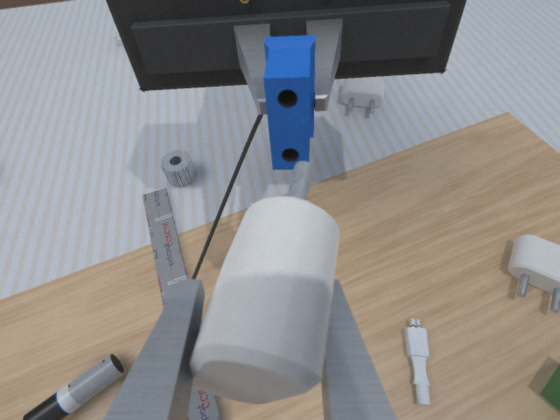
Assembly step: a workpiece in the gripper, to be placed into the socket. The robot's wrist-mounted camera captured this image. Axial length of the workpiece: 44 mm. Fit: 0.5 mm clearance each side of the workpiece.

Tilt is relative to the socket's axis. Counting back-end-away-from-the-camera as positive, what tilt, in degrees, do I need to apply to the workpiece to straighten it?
-4 degrees

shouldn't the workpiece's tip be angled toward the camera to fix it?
no

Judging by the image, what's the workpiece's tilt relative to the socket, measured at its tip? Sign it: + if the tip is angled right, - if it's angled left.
9°

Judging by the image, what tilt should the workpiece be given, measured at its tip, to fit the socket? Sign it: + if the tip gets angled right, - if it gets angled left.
-9°

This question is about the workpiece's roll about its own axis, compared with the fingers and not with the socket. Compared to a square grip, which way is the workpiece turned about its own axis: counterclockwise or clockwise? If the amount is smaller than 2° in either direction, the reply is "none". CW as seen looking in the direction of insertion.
clockwise

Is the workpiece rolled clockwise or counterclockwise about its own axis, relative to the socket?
clockwise

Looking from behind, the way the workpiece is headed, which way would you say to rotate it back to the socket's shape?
Counterclockwise.

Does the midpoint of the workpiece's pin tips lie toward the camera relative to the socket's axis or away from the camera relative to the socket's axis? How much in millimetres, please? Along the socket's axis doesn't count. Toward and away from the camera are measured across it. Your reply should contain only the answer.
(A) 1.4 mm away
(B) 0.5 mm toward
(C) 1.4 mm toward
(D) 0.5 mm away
A

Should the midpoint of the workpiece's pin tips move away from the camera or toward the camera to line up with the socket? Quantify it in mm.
toward, 1.4 mm
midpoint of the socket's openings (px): (289, 129)
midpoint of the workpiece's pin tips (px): (290, 191)
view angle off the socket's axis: 35°
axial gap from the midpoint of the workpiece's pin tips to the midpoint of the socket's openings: 23.6 mm
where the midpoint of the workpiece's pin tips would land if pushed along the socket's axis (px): (293, 133)
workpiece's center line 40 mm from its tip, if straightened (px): (279, 363)
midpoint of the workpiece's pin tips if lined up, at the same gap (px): (284, 186)
